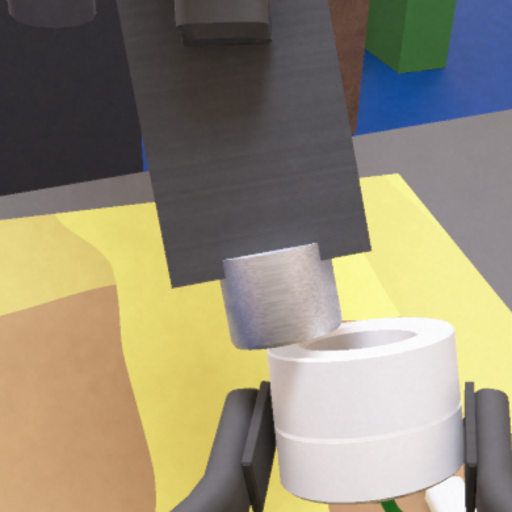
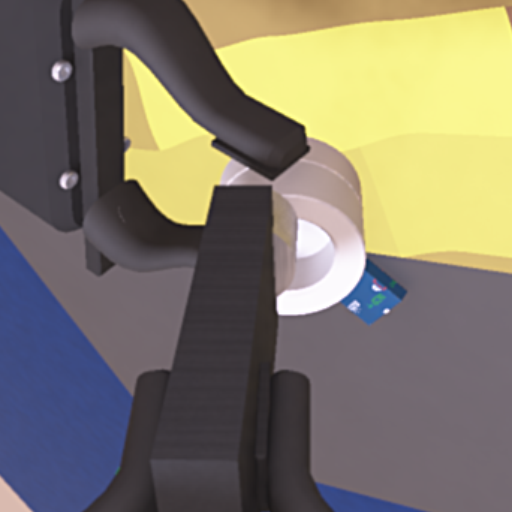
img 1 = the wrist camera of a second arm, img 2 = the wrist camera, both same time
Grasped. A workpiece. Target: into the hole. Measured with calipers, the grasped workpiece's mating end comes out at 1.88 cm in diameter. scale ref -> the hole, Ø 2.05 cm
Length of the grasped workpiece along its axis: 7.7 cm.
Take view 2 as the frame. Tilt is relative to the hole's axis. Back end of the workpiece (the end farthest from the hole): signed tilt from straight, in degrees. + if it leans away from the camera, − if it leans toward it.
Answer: -4.3°

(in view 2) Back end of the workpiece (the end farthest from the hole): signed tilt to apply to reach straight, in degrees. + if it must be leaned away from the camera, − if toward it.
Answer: 4.3°

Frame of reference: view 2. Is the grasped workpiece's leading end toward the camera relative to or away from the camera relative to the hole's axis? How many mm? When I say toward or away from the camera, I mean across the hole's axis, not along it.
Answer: toward, 12 mm

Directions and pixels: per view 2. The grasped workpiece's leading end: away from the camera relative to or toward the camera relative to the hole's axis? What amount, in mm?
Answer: toward, 12 mm

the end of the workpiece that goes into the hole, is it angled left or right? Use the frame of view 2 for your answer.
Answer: right

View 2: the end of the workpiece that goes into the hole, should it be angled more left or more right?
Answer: left
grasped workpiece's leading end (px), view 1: (288, 334)
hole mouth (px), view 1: (361, 336)
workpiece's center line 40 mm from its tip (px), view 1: (245, 101)
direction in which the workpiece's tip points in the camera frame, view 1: [0.17, 0.98, 0.06]
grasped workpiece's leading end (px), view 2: (252, 222)
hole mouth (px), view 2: (287, 258)
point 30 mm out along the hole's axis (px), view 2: (282, 362)
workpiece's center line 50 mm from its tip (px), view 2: (226, 399)
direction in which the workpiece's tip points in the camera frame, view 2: [0.05, -0.50, 0.87]
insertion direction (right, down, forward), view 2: [0.03, -0.56, 0.83]
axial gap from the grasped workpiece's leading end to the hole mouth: 3 mm
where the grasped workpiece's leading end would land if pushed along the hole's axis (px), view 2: (253, 213)
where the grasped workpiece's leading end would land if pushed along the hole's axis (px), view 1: (290, 352)
